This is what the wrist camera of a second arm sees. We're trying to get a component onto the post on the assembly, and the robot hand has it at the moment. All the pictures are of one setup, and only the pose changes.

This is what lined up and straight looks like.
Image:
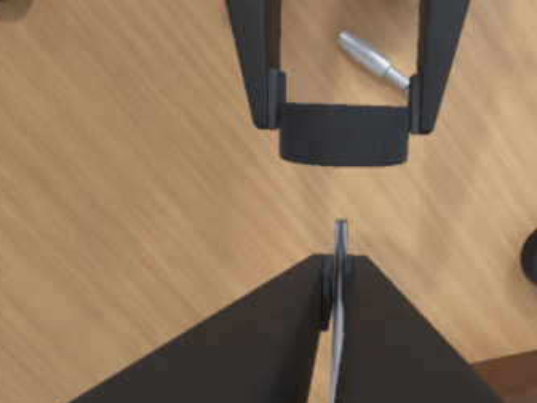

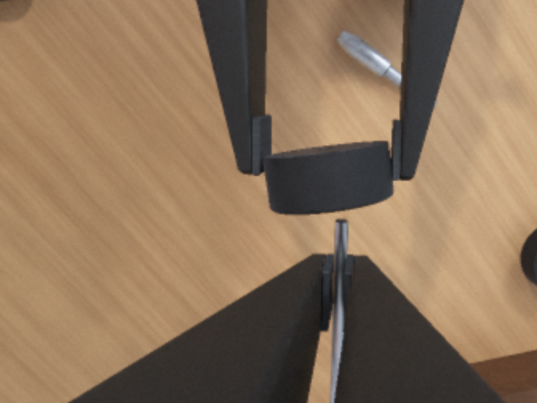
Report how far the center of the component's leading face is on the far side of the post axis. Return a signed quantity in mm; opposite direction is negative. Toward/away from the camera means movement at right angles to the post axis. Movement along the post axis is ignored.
2
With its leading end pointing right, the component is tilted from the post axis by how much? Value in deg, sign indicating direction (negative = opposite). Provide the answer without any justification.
9

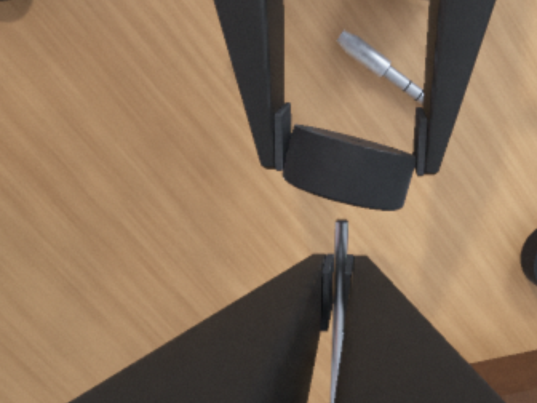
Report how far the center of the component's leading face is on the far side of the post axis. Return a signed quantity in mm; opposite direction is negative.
2
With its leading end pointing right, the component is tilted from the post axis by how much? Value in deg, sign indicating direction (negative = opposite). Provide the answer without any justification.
-13

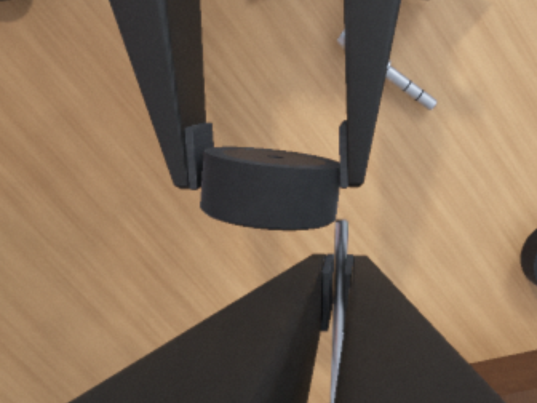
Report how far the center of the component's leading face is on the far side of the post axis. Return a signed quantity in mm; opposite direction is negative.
-7
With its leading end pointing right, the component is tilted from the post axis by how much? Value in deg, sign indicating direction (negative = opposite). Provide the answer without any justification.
-5

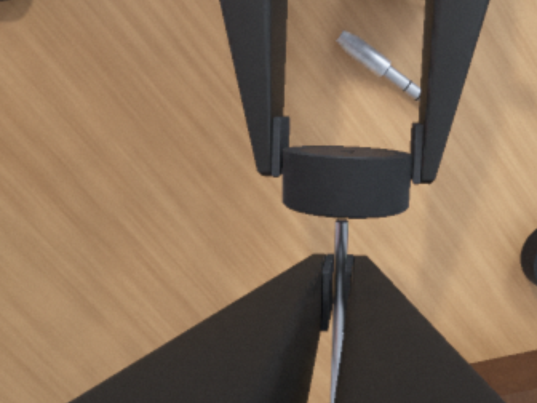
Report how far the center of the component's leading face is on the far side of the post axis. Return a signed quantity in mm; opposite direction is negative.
0
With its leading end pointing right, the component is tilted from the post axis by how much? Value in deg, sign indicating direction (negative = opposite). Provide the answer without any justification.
-1
